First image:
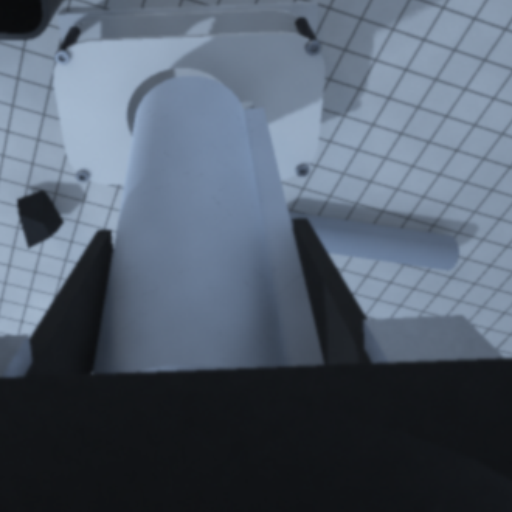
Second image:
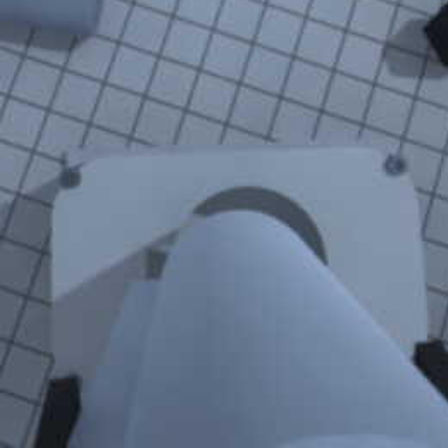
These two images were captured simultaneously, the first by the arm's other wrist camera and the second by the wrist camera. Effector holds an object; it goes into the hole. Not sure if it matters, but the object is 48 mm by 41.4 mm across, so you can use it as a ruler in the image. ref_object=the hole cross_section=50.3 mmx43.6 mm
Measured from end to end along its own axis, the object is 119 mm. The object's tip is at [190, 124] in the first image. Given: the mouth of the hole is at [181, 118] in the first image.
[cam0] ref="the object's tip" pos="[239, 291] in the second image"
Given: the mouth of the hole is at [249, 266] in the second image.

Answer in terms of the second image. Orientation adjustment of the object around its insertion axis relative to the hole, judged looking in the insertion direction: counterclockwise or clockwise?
clockwise

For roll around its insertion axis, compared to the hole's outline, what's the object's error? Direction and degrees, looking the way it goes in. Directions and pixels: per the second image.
Counterclockwise 3°

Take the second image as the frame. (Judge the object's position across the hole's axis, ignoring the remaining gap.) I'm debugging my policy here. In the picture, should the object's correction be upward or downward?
Upward

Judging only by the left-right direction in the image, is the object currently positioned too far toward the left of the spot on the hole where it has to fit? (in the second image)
Yes

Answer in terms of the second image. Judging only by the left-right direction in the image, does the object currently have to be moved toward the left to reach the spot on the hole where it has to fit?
No

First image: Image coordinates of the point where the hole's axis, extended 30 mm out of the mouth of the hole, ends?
[180, 161]

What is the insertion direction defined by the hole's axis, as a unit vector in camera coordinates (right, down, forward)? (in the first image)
[0.03, -0.53, 0.85]

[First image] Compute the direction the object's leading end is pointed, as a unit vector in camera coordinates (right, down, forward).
[0.03, -0.53, 0.85]

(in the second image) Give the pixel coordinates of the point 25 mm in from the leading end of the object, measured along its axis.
[248, 322]

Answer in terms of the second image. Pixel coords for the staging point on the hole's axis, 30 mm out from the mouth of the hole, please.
[260, 297]

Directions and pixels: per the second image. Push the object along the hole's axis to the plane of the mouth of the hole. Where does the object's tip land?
[237, 280]

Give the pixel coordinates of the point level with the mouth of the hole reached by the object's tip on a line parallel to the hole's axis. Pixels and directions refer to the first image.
[190, 110]
